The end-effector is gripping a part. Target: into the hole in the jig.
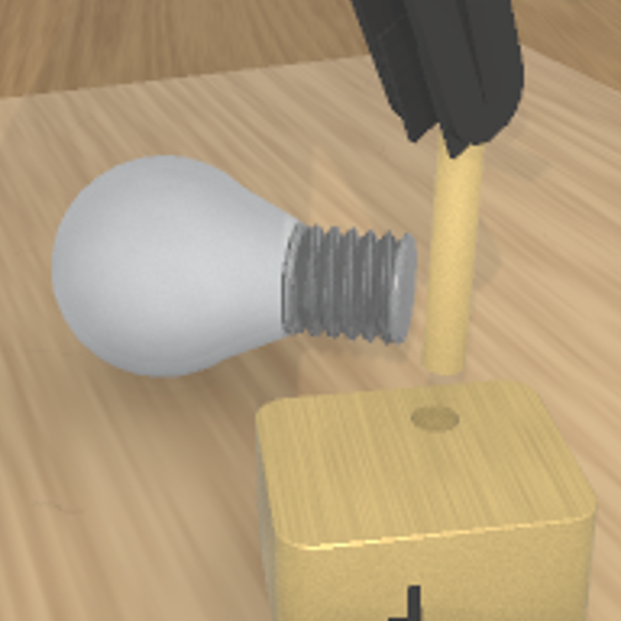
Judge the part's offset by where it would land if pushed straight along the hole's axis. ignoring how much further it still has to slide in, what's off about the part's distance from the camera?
it's too far
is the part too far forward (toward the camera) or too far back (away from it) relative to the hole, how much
too far back, 13 mm
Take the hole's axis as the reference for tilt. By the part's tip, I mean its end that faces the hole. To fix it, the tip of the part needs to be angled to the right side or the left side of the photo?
It needs to be angled to the right side.
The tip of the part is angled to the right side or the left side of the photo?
It is angled to the left side.
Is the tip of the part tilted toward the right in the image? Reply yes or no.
no
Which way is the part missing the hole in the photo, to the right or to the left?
It's missing it to the right.
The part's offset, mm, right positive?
1 mm
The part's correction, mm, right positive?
-1 mm
